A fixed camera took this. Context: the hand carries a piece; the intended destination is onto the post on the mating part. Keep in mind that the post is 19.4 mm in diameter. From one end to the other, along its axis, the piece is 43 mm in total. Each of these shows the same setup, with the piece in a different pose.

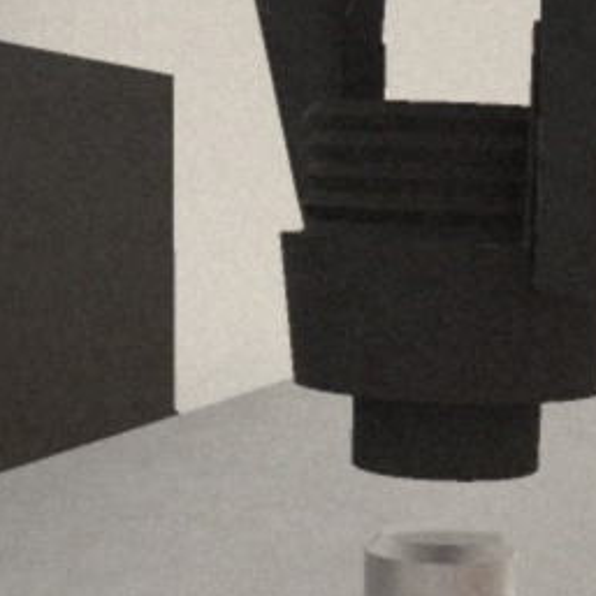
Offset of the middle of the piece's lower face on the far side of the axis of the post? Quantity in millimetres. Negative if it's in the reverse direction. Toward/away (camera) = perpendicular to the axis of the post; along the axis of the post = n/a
0
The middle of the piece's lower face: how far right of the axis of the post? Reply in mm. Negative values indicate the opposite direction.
0
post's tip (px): (441, 532)
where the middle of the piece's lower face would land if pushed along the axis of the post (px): (442, 532)
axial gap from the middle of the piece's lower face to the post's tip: 8 mm

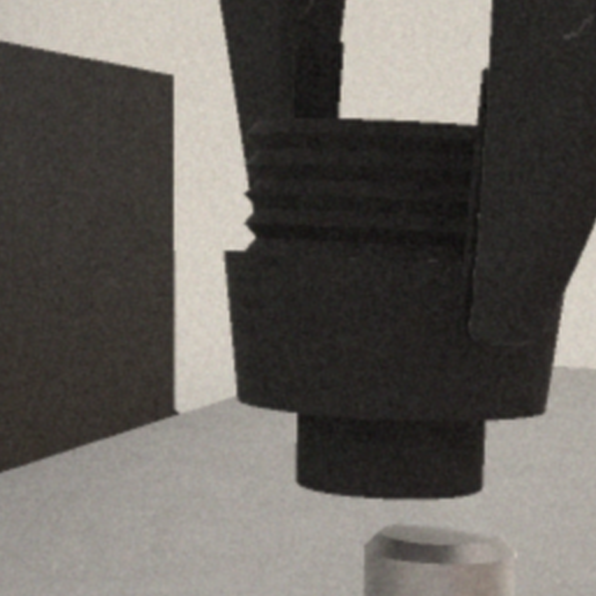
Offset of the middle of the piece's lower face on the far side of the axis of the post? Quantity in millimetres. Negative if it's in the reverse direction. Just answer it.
0
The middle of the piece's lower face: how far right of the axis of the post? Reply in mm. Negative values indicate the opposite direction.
-7
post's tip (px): (441, 532)
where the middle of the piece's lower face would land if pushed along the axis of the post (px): (388, 531)
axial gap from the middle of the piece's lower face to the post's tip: 6 mm

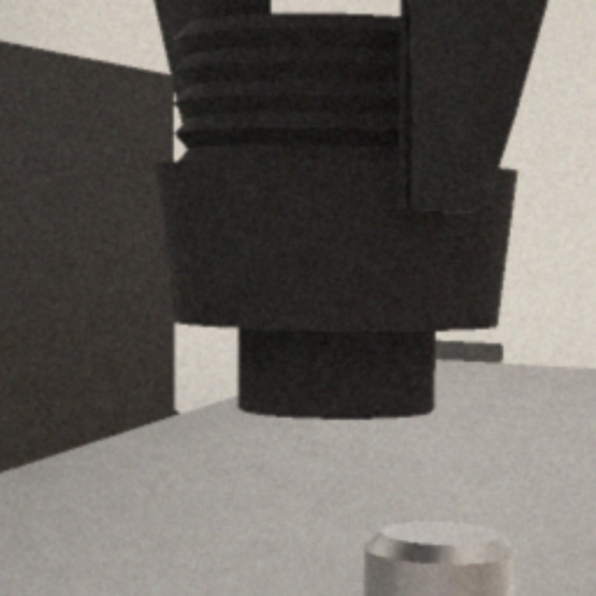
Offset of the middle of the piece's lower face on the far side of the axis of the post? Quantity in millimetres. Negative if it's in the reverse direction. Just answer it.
-8
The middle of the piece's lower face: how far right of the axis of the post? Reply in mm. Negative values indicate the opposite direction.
-13
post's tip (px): (441, 532)
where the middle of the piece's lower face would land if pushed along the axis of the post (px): (334, 541)
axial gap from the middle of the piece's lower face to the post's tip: 16 mm

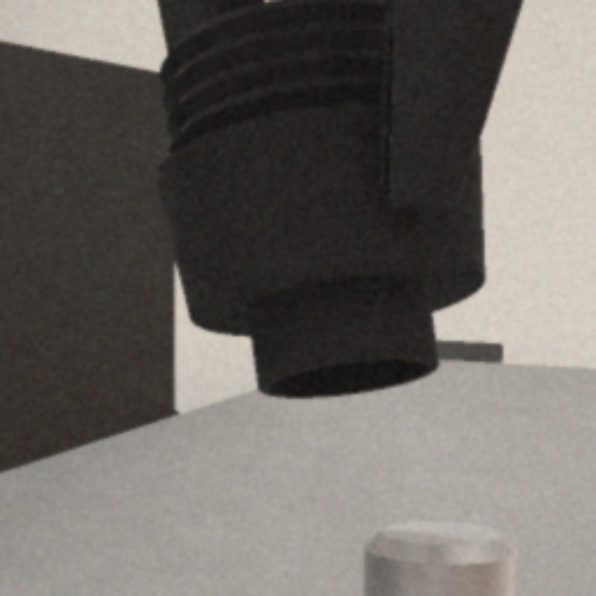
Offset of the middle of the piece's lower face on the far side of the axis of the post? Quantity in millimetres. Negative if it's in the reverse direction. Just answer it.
+8
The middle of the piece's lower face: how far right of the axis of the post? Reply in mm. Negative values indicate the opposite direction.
-12
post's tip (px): (441, 532)
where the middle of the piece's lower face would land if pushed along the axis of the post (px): (346, 518)
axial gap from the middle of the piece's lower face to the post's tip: 18 mm

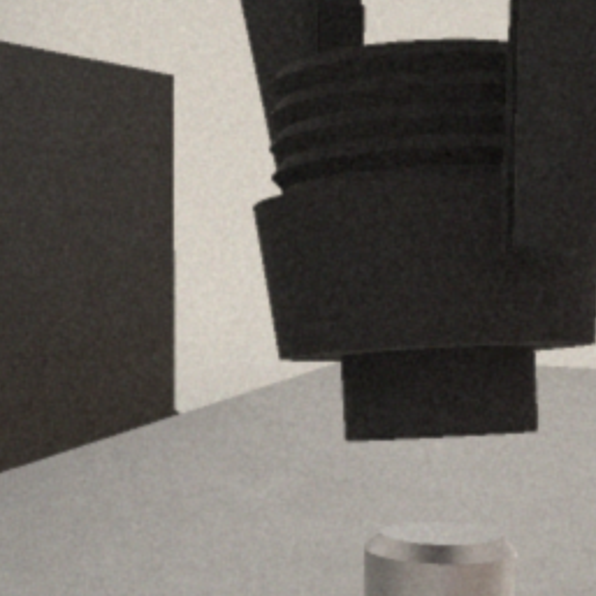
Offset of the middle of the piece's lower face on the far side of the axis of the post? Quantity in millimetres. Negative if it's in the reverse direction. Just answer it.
-6
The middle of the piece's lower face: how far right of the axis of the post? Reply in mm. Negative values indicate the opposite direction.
0
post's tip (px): (441, 532)
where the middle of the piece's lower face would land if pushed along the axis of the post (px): (438, 542)
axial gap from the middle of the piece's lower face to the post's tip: 13 mm

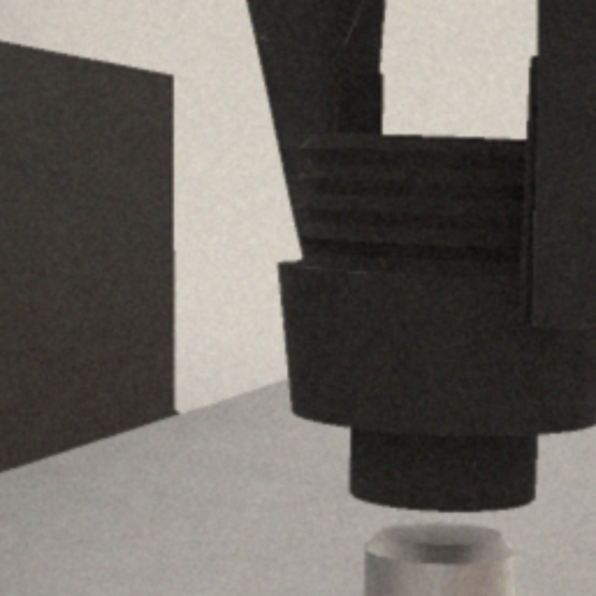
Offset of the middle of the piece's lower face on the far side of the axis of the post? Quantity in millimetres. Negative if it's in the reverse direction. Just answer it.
0
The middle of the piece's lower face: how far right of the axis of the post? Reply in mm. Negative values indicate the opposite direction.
0
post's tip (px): (441, 532)
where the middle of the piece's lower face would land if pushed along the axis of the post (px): (441, 532)
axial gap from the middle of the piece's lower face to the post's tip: 5 mm

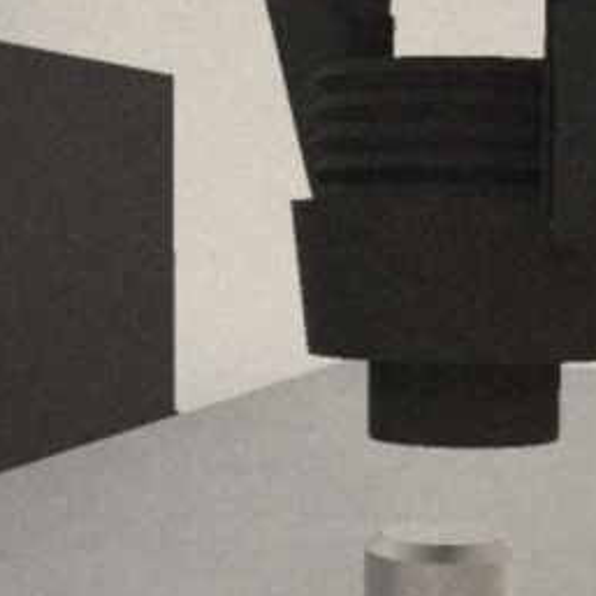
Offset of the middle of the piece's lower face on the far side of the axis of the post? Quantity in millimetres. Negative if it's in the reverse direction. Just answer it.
-4
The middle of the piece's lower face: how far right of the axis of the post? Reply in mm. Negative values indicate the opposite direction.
+2
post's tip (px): (441, 532)
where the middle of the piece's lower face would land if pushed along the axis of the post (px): (459, 539)
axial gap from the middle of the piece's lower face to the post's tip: 13 mm

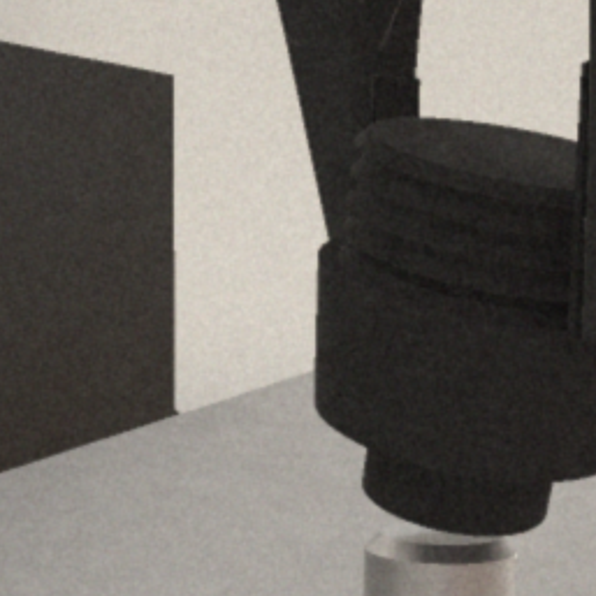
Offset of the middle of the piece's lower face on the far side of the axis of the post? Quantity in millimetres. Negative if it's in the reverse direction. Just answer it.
-1
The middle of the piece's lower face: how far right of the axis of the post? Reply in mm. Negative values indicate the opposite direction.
+1
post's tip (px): (441, 532)
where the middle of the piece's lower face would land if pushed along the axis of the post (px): (452, 534)
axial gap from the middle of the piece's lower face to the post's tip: 5 mm
